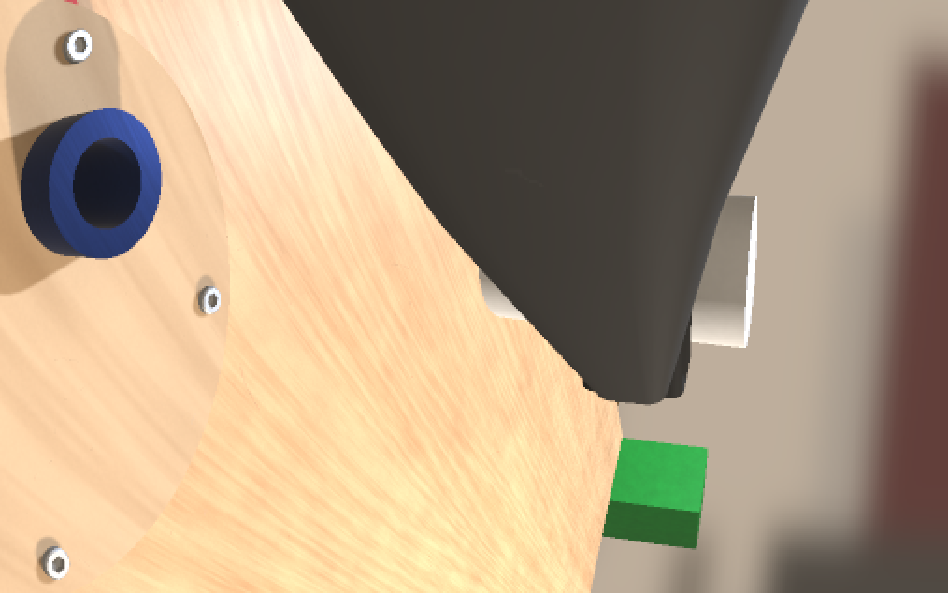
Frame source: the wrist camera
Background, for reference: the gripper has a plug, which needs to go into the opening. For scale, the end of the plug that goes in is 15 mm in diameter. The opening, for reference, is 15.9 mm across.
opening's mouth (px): (108, 183)
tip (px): (506, 256)
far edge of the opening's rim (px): (141, 184)
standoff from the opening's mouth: 79 mm
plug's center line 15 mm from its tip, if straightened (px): (635, 267)
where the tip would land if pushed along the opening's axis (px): (111, 233)
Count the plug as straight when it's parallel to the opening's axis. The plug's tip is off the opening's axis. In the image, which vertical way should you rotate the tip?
Up
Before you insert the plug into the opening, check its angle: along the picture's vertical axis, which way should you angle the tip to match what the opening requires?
Up
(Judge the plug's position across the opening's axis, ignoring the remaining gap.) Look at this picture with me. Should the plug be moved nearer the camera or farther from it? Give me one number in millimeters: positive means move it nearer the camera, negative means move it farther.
+1 mm
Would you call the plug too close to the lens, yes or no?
No
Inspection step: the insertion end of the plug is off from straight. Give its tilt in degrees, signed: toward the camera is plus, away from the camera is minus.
-4.1°
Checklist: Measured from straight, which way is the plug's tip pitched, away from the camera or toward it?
The tip is pitched 4.1° away from the camera.
